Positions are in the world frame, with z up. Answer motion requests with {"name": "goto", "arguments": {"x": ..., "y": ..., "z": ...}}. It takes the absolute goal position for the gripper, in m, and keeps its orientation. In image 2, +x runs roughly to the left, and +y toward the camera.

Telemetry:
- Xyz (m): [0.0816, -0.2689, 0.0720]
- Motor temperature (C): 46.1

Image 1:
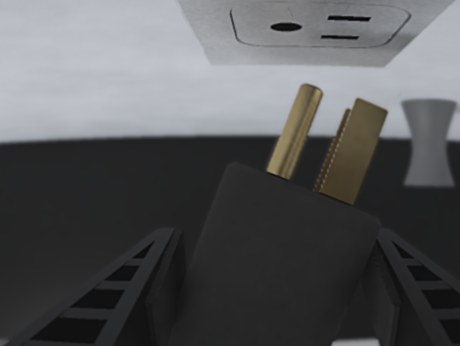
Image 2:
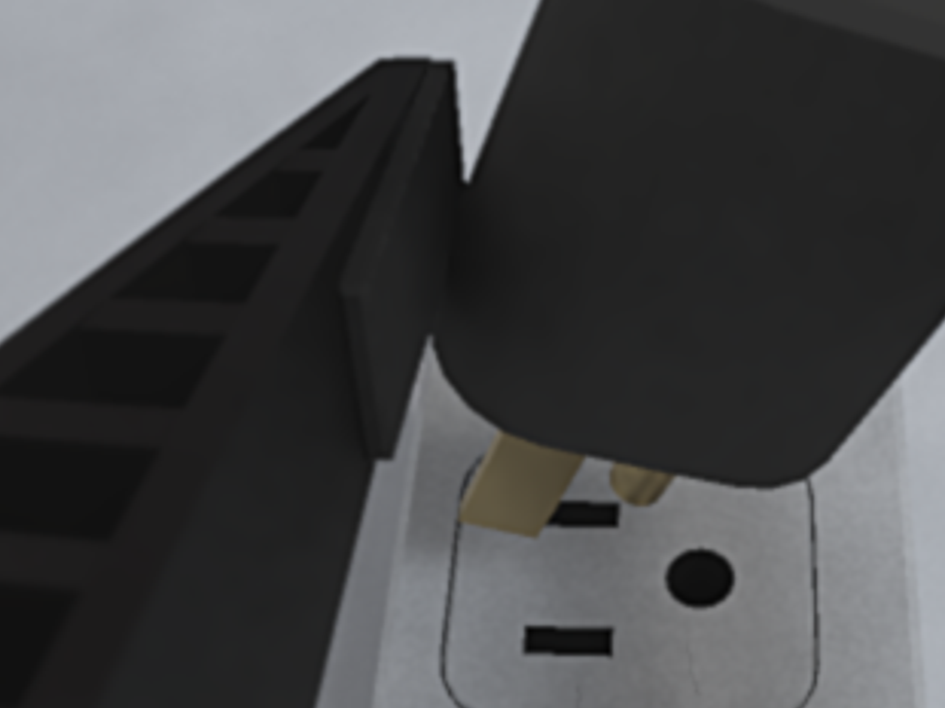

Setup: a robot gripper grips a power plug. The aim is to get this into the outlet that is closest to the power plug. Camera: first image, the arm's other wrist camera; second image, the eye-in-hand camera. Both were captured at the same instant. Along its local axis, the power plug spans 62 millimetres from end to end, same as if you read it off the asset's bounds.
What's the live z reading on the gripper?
0.0720

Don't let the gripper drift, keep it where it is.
{"name": "goto", "arguments": {"x": 0.0816, "y": -0.2689, "z": 0.0720}}
